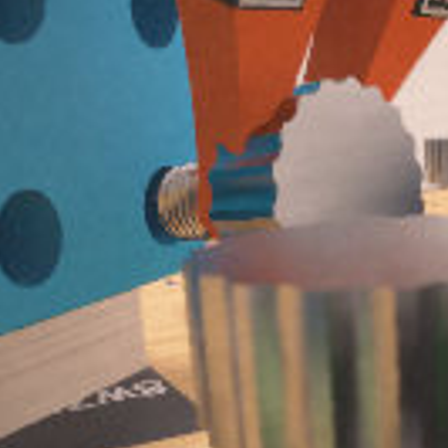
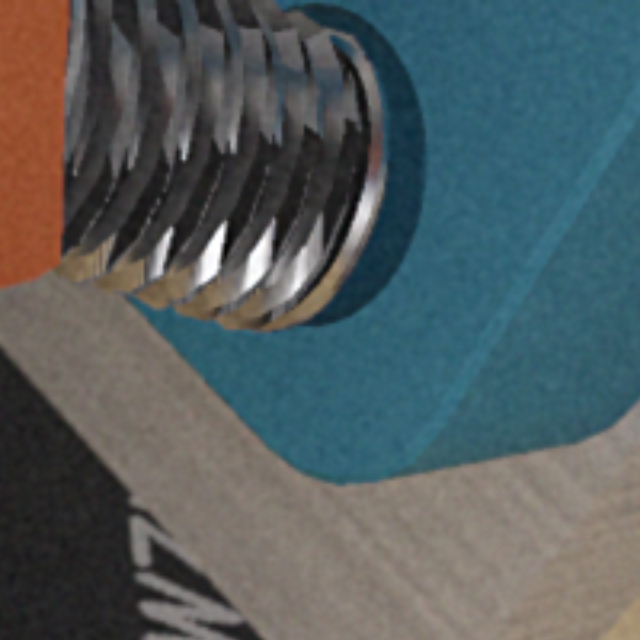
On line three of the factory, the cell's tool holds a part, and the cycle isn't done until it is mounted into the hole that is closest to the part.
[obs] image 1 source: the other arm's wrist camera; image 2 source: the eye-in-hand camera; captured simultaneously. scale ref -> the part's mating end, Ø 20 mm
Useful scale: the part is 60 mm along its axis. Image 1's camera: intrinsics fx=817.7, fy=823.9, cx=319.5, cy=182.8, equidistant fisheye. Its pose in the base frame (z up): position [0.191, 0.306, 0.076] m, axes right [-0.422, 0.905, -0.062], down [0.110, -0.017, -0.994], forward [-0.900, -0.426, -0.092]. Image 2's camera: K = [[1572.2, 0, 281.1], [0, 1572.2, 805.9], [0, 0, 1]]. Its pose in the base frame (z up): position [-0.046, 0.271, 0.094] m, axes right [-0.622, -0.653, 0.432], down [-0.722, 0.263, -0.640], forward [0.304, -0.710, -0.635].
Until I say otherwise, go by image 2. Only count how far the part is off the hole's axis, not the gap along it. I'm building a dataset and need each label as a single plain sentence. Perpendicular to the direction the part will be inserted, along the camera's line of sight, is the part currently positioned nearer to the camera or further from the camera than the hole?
It is positioned nearer to the camera.
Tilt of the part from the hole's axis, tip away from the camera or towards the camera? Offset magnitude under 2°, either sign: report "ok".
Towards
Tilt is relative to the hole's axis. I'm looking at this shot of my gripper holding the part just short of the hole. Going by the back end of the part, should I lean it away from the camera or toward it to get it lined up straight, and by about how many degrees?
Toward the camera, 13°
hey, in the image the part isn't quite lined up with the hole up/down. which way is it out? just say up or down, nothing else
down
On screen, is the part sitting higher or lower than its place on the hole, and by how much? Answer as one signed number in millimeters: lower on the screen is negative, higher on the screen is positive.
-1 mm
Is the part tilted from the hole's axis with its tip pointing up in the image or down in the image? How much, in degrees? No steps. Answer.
Down, 14°
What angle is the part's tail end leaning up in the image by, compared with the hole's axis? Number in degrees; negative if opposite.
14
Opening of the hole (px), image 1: (168, 206)
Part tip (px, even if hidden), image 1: (185, 203)
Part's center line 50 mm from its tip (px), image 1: (323, 193)
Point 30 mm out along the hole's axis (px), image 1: (268, 206)
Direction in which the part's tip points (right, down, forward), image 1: [-0.72, 0.06, 0.69]
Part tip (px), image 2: (298, 189)
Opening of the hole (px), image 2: (305, 170)
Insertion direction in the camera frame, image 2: [0.65, -0.26, 0.71]
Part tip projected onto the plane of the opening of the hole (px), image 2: (332, 190)
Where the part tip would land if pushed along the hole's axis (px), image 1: (174, 203)
